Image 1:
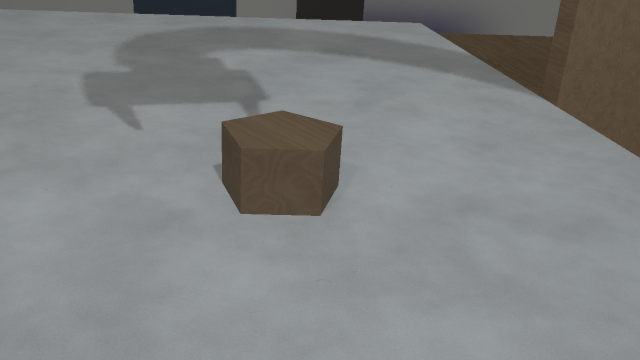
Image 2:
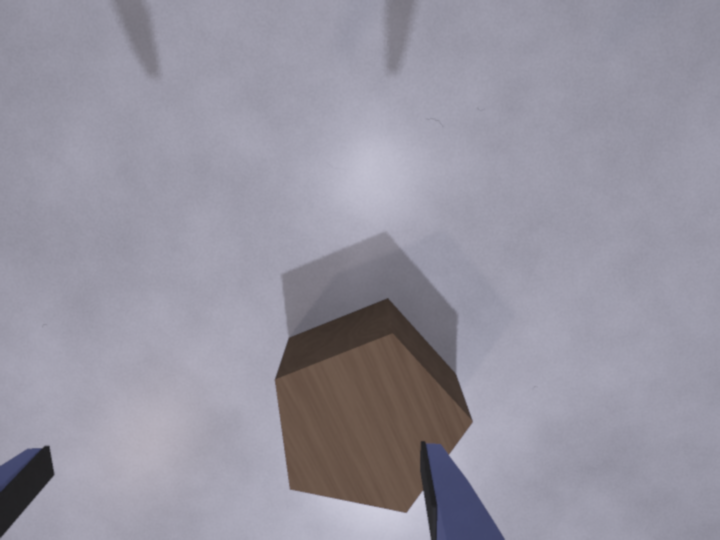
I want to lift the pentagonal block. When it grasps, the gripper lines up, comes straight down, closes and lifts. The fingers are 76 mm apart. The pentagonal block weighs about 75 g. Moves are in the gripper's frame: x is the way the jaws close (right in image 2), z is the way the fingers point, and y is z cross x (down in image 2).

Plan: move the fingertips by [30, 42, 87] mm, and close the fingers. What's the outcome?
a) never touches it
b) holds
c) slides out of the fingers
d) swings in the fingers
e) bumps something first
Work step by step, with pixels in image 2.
Open fingertips: [273, 423] and [479, 421]
Their height above the table: 27 mm
Way in: clear.
The fingers overlap it by 11 mm from their tips.
Width at the pads: 64 mm
Once gripped, the pads press on it about 20° from head-on.
Weight: about 75 g
Center of mass: [366, 403], 4 mm horizontally from the middle of where it's gripped
The pads can hold that.
Answer: b

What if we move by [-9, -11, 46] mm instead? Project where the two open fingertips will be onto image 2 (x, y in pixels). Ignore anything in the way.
[98, 329] and [372, 325]

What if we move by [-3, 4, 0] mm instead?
[40, 478] and [404, 474]

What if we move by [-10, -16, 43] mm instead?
[88, 317] and [367, 313]

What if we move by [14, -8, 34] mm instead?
[168, 354] and [461, 351]

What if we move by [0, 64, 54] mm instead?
[169, 535] and [402, 533]

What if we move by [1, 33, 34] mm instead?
[138, 492] and [412, 490]

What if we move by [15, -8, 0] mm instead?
[118, 424] and [493, 420]

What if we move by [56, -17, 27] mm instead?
[329, 331] and [643, 327]
